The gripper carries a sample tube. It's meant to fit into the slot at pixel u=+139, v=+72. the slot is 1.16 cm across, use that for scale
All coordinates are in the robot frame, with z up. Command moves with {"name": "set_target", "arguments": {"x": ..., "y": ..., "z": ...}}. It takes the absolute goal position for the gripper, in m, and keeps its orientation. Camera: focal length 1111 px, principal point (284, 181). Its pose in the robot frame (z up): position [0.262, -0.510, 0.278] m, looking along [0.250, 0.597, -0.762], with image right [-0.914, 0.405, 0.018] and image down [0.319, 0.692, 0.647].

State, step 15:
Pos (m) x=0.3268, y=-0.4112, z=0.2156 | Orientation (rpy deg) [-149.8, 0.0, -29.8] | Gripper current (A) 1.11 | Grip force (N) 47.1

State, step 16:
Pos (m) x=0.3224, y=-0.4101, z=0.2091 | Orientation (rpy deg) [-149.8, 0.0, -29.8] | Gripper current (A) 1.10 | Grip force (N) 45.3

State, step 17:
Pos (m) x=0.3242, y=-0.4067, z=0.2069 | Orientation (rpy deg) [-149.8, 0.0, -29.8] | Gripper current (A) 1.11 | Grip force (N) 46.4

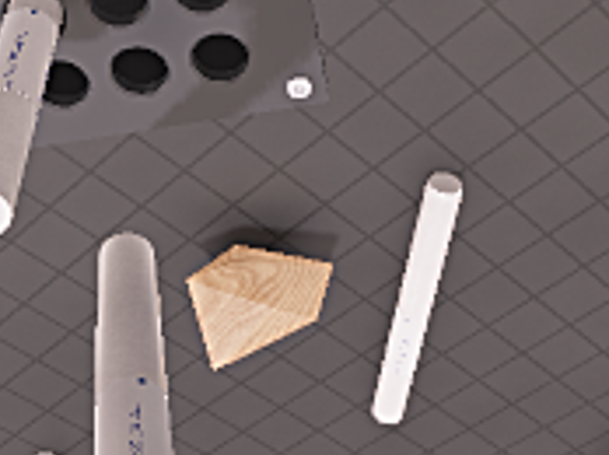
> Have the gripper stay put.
{"name": "set_target", "arguments": {"x": 0.3242, "y": -0.4067, "z": 0.2069}}
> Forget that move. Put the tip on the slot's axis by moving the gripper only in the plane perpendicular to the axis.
{"name": "set_target", "arguments": {"x": 0.3171, "y": -0.4209, "z": 0.2069}}
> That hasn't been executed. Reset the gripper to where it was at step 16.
{"name": "set_target", "arguments": {"x": 0.3224, "y": -0.4101, "z": 0.2091}}
